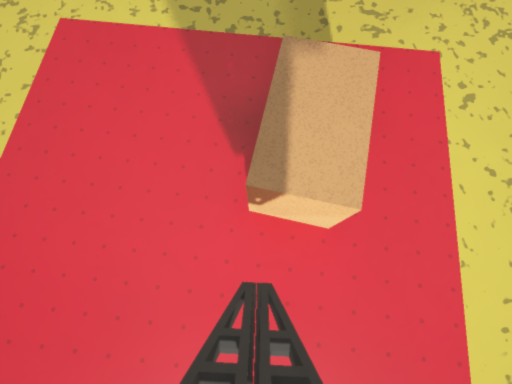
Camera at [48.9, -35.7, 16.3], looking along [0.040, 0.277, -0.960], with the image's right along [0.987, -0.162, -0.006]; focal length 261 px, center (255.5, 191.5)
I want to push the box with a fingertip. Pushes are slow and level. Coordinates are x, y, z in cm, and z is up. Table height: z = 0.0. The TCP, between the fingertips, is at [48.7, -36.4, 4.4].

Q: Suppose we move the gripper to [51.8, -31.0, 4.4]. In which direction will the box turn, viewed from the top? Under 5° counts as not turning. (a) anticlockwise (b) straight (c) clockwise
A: b

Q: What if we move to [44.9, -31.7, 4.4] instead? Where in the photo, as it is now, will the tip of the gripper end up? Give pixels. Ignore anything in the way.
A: [159, 196]

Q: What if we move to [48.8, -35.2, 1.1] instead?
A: [254, 259]

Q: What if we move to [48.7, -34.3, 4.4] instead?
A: [249, 236]

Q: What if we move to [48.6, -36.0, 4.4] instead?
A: [252, 277]

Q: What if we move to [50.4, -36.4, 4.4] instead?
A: [293, 280]

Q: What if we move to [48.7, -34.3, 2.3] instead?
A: [250, 241]
